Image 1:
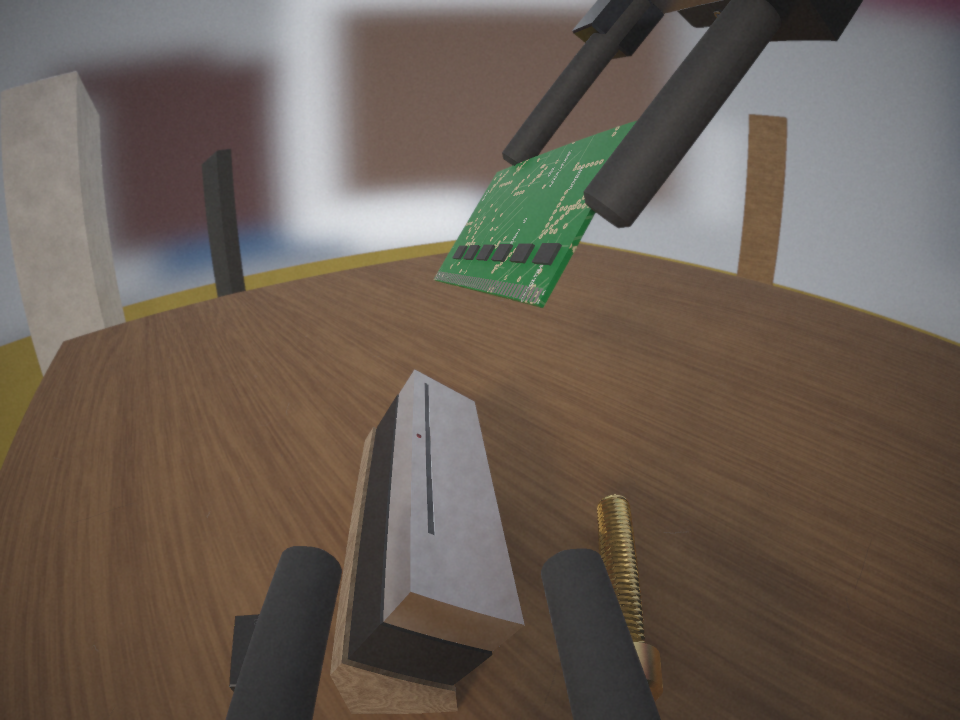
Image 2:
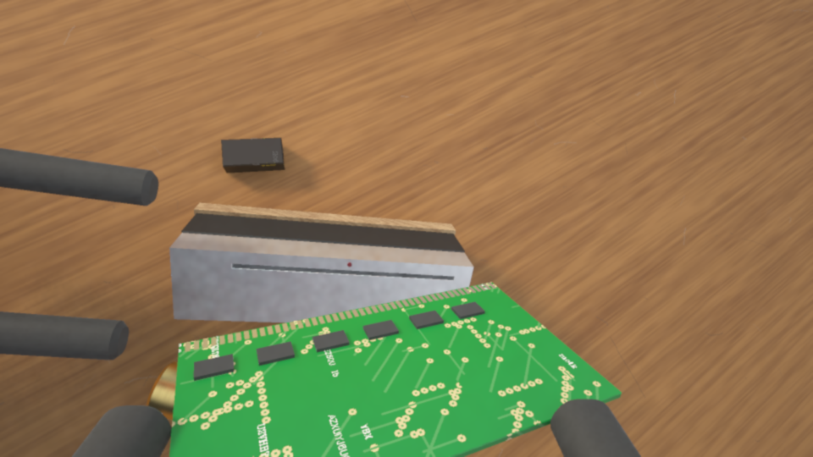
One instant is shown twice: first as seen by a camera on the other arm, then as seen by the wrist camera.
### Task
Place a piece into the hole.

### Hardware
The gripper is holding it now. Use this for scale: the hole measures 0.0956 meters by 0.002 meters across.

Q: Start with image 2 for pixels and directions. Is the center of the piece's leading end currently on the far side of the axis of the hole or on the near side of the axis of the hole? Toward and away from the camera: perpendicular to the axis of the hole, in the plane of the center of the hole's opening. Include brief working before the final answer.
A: Image 2: leading end at [358, 310], hole at [348, 272]
Image 1: leading end at [471, 289], hole at [428, 440]
Let g be the gap along the axis, d the offset away from image 2's camera, and s the offset to the right in image 2
s ≈ 2.3 mm
In image 2 it looks 11.5 mm out along the axis: 0.48 g + 0.88 d - 0.01 s = 11.5
In image 1 it looks 45.8 mm out along the axis: 0.89 g + 0.22 d + 0.4 s = 45.8
Solving: g = 54.5 mm, d = -16.7 mm
Final answer: Near side
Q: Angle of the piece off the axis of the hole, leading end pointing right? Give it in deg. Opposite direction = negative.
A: -14
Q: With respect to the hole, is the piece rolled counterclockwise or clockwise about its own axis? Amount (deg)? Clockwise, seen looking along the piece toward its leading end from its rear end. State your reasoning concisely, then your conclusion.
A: Across its leading end, its midline runs from [190, 343] to [485, 285]
Matched to the hole, that would run from [188, 328] to [482, 296]
So it's rolled about 6° counterclockwise
Final answer: Counterclockwise, 6°
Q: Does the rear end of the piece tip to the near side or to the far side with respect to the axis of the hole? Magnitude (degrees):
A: Far side, 2°
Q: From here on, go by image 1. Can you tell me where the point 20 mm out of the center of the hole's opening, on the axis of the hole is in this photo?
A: [457, 398]
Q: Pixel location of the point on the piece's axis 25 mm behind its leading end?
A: [510, 222]
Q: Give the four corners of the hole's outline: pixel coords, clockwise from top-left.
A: [424, 384], [428, 386], [434, 529], [428, 527]
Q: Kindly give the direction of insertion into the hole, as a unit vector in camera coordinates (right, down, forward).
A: [-0.55, 0.79, 0.28]
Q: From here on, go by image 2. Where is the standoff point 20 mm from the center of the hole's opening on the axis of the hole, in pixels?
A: [350, 297]
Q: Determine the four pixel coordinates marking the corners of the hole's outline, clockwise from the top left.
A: [237, 264], [449, 276], [448, 280], [237, 268]
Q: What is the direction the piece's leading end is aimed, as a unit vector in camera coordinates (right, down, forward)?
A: [-0.40, -0.38, 0.83]
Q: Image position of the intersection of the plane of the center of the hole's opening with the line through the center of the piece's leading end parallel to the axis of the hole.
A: [351, 236]
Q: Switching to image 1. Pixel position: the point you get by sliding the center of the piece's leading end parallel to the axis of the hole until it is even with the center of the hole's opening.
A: [386, 421]
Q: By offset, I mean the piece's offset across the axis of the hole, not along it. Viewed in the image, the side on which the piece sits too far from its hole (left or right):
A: Left
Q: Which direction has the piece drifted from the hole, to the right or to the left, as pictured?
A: It has drifted to the left.
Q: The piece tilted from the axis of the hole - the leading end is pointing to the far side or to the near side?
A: Near side
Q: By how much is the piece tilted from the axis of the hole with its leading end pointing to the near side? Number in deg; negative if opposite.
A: 14
